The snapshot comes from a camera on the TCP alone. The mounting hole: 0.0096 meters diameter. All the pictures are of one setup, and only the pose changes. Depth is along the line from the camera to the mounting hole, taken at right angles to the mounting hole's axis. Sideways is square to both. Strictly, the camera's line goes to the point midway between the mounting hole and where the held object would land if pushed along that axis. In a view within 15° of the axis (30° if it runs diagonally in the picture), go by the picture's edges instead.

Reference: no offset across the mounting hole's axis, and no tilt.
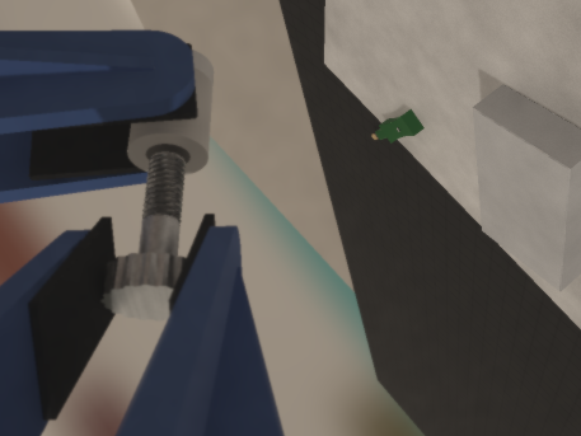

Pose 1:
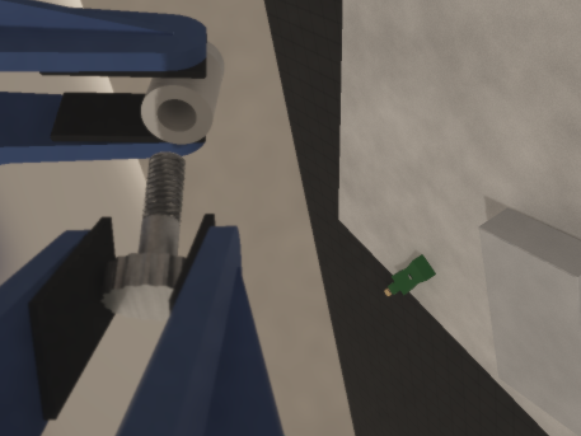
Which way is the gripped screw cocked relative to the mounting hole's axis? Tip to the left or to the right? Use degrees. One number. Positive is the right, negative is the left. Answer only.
-9.0
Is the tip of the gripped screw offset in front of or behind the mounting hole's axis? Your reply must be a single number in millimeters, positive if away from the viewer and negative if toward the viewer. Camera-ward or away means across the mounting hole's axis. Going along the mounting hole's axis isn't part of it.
-3
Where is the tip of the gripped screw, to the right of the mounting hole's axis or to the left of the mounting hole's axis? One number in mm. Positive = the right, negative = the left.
1
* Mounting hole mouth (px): (176, 115)

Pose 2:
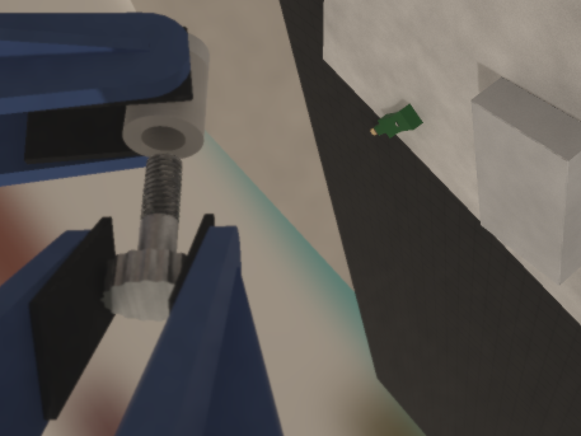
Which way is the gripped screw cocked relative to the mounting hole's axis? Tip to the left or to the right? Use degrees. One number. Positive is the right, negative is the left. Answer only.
-1.0
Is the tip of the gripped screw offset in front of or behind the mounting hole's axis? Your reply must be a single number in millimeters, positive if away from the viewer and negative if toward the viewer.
3
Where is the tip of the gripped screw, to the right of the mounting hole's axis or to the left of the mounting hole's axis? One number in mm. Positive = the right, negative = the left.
1
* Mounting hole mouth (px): (163, 138)

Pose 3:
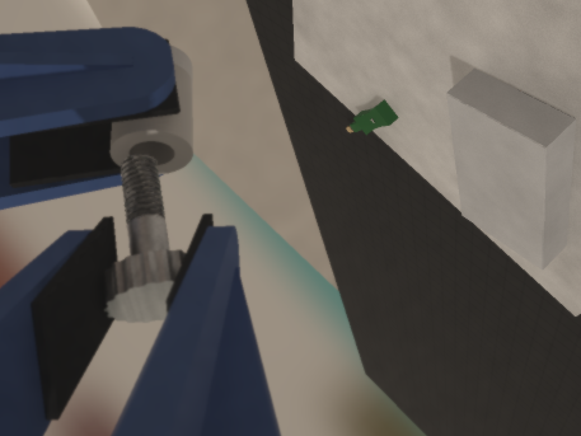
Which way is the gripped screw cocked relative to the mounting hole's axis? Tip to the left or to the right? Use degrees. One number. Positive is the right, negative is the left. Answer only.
-8.0
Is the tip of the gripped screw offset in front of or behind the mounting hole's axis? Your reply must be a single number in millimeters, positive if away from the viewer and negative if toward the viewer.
3
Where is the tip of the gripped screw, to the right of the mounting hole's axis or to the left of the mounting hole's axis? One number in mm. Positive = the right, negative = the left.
-3
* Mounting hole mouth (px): (152, 153)

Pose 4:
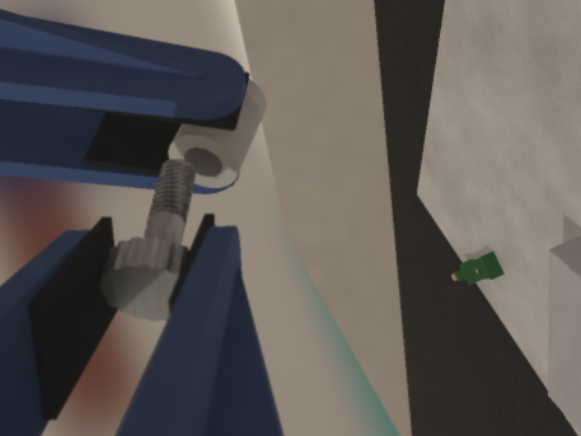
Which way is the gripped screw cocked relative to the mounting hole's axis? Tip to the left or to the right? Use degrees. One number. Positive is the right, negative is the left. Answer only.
-10.8
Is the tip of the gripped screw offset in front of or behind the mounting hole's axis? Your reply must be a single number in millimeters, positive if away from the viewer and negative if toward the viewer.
-5
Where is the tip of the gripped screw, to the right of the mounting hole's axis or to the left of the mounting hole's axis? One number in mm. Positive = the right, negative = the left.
-4
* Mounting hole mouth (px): (203, 162)

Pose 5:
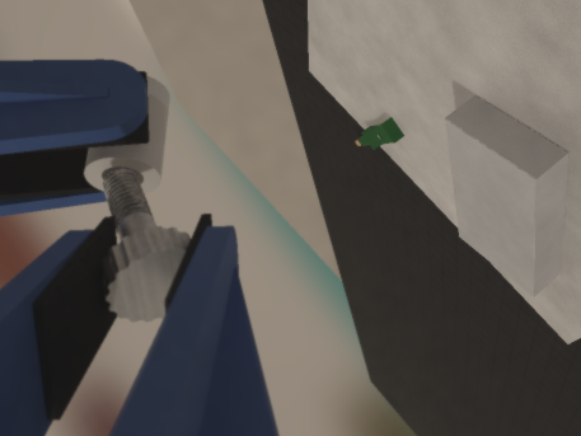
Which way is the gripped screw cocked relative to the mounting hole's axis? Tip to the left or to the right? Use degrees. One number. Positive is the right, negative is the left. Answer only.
-17.6
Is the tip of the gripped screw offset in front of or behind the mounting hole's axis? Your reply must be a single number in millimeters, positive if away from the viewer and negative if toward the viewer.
-5
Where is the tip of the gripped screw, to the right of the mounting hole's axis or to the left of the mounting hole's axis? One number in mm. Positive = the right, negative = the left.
-1
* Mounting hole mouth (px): (122, 177)

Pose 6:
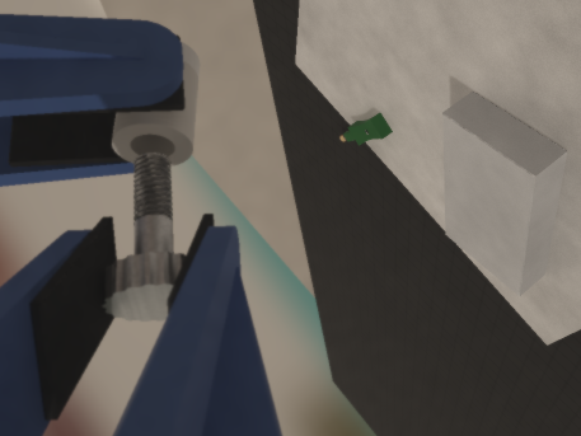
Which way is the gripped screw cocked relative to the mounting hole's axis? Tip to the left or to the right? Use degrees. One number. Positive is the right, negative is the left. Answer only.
-6.5
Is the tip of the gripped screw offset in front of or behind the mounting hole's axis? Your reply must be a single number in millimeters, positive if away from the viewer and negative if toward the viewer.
1
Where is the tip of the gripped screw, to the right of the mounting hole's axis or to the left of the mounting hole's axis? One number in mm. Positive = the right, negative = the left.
0
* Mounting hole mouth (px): (152, 146)

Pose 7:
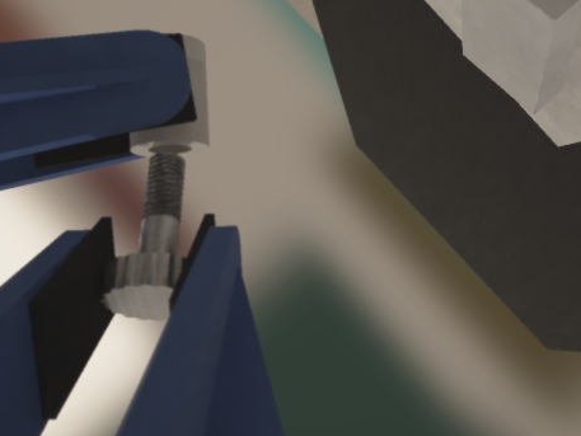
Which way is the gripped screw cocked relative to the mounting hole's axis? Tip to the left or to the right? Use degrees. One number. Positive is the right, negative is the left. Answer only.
6.3
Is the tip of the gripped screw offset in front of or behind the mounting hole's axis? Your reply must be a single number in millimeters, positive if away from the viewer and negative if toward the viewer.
-3
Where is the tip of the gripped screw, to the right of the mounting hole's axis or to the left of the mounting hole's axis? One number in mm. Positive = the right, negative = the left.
-1
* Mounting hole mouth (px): (170, 149)
